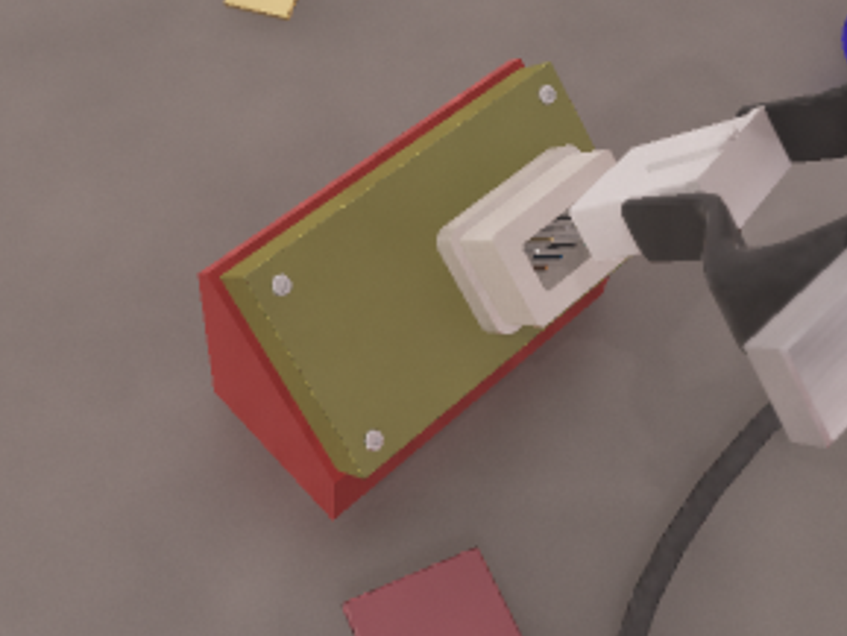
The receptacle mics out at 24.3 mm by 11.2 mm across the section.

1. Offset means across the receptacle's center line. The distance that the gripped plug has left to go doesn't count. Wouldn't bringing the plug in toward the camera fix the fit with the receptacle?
No

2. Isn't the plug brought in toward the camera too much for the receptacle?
Yes

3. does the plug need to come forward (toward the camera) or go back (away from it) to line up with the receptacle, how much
back, 9.9 mm

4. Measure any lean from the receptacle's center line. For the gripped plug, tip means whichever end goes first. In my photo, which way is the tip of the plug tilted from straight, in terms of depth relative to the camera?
Toward the camera

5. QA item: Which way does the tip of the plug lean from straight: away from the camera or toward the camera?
The tip leans 12° toward the camera.

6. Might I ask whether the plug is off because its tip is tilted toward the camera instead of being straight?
Yes

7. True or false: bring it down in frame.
True

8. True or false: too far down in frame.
False

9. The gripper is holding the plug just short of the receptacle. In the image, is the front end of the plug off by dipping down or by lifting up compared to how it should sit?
down

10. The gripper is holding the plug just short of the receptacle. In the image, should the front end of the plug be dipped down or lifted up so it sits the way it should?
up
